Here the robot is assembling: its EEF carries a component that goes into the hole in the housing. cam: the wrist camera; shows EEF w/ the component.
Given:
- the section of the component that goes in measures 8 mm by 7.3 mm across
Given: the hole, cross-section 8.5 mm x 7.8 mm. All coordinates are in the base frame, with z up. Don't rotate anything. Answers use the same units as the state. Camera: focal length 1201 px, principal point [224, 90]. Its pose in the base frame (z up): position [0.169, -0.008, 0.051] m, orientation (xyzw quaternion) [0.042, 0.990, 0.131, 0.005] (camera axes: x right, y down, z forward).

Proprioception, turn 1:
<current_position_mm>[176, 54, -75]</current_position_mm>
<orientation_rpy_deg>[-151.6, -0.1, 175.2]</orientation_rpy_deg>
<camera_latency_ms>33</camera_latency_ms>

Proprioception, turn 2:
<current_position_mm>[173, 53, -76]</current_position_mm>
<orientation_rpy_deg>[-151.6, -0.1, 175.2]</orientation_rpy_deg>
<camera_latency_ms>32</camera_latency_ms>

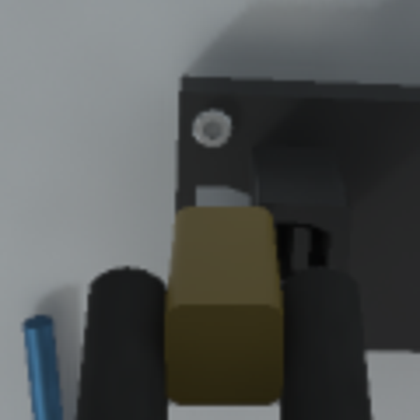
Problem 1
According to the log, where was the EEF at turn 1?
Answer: [176, 54, -75]

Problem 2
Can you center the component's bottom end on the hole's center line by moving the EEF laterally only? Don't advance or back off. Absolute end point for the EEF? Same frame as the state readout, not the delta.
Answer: [163, 60, -76]

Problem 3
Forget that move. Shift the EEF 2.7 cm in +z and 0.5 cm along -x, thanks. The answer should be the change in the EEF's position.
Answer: [-5, 0, 27]
